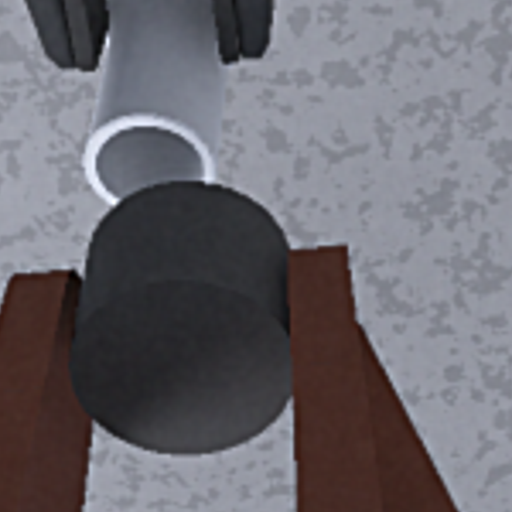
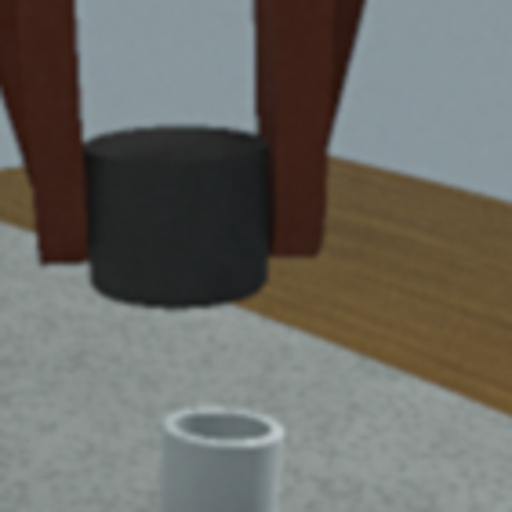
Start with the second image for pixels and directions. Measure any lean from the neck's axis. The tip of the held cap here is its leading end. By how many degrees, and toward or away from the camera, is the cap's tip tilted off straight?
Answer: 8 degrees, away from the camera.

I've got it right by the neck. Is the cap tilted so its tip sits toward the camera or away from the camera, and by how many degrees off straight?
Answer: Tip away from the camera, 8°

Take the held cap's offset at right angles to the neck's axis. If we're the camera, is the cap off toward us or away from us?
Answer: toward us

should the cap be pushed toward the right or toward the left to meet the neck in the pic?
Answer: toward the right

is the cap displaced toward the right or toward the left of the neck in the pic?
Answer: toward the left

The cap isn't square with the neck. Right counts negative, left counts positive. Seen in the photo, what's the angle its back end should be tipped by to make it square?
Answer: -3°

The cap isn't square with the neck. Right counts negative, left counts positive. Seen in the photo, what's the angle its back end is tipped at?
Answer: 3°

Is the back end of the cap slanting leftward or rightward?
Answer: It slants leftward.
